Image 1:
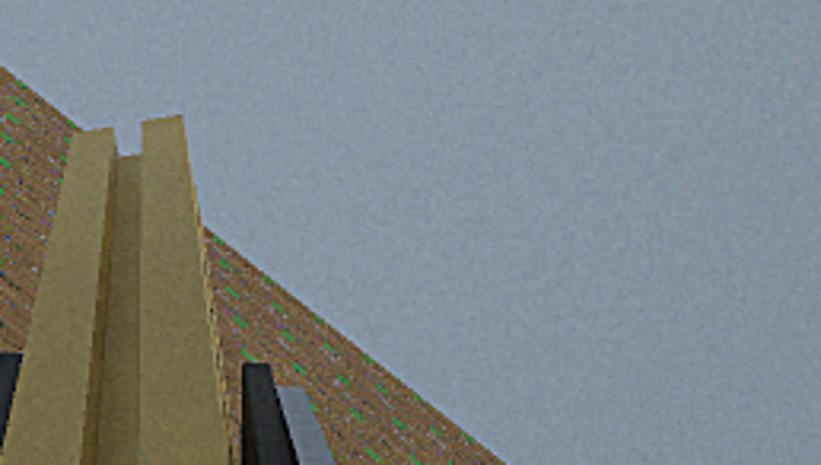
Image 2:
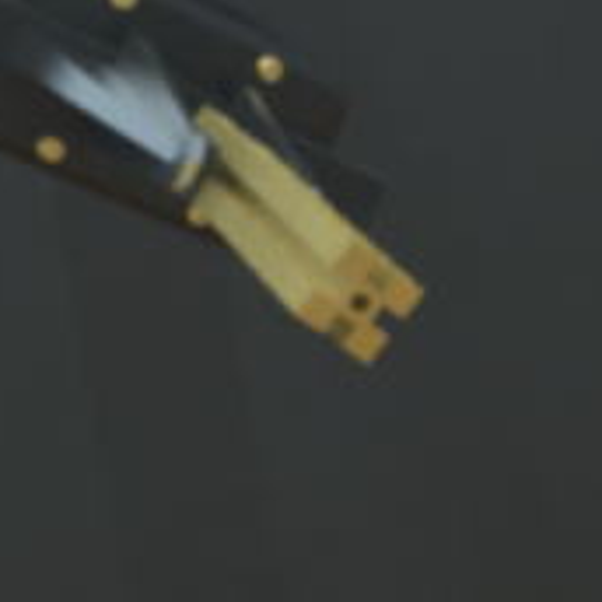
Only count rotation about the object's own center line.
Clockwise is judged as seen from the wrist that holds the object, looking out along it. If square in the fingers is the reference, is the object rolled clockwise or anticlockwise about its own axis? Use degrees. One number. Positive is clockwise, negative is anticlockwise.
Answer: -12
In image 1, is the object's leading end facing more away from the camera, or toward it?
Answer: away
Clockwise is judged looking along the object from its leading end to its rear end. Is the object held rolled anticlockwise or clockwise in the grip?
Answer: clockwise
